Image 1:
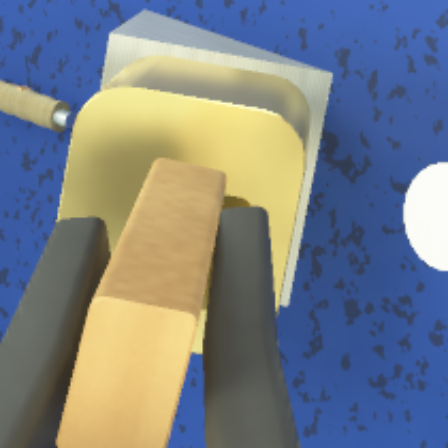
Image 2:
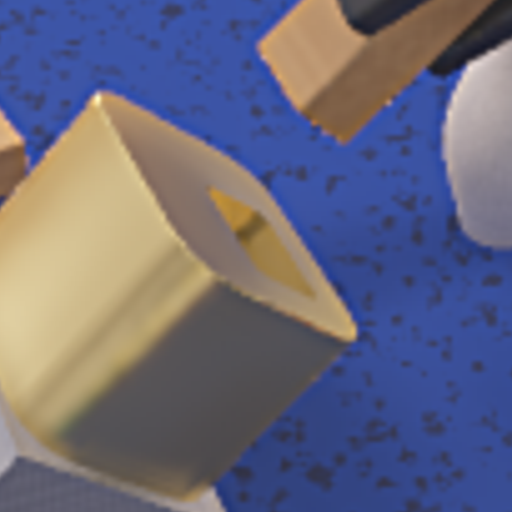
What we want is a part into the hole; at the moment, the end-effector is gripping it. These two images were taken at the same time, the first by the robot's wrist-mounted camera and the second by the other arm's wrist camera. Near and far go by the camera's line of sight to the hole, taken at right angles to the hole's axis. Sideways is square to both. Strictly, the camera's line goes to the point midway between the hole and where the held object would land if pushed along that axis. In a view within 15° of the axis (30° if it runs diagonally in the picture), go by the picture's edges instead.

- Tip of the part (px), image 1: (178, 219)
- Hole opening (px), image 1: (203, 251)
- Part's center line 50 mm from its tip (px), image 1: (139, 345)
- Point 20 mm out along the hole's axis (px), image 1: (190, 288)
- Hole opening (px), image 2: (261, 241)
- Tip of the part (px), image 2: (300, 95)
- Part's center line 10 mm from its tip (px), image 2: (345, 50)
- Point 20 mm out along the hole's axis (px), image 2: (346, 150)
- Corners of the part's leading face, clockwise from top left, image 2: (253, 43), (303, 79), (348, 148), (297, 113)
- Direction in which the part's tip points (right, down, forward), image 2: [-0.66, 0.67, 0.34]
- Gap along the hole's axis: 20.4 mm
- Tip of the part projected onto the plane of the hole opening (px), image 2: (216, 188)
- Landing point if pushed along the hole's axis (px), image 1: (193, 187)

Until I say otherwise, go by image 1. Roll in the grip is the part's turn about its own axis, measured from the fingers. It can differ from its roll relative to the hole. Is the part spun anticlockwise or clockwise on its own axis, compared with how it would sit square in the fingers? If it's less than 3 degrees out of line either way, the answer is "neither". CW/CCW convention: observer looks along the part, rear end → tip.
Clockwise

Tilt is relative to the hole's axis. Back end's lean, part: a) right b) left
a

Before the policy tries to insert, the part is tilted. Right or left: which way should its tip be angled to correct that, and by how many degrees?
Right, 2 degrees

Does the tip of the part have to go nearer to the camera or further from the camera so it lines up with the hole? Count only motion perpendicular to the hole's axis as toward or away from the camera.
Further

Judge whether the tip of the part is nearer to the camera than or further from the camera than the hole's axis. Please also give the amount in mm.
Nearer, 10.8 mm

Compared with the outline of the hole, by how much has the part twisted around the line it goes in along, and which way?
Clockwise, 4°.

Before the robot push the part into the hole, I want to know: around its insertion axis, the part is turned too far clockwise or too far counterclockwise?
Too far clockwise
